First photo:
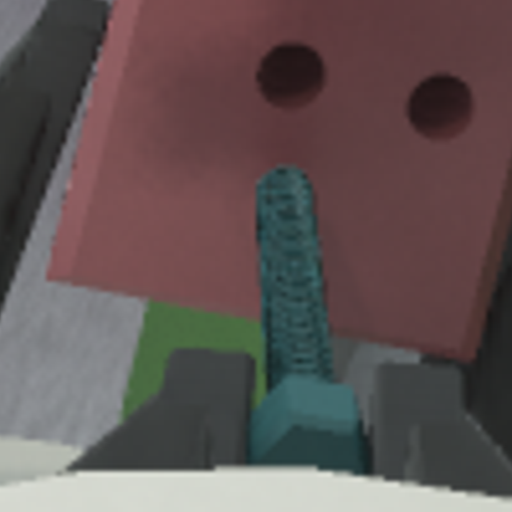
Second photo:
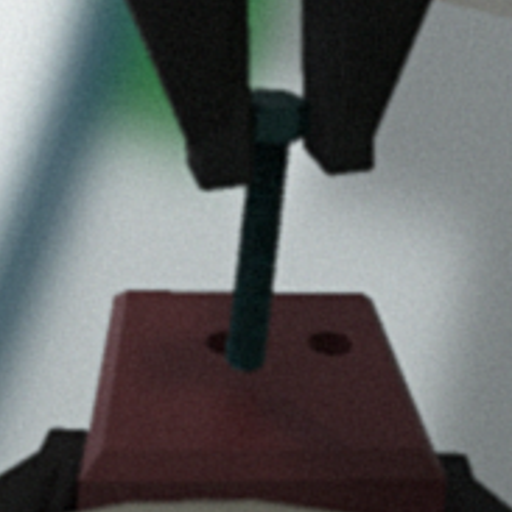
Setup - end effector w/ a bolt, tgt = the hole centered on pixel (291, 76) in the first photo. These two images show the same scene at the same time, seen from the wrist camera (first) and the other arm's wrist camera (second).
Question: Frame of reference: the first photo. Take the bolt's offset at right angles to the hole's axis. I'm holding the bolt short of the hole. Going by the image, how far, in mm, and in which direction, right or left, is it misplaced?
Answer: 1.1 mm, left
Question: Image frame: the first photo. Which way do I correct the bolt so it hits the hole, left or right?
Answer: right
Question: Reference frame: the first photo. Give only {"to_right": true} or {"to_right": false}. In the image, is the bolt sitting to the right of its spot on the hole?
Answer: {"to_right": false}
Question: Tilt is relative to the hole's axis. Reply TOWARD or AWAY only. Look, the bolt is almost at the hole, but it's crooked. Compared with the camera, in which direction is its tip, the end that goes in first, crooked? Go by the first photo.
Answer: TOWARD
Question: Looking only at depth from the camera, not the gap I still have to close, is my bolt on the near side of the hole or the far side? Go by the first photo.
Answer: It's on the far side.
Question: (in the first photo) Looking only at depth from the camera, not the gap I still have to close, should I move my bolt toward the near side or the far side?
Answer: Toward the near side.
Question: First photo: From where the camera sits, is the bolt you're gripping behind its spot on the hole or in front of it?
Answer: Behind
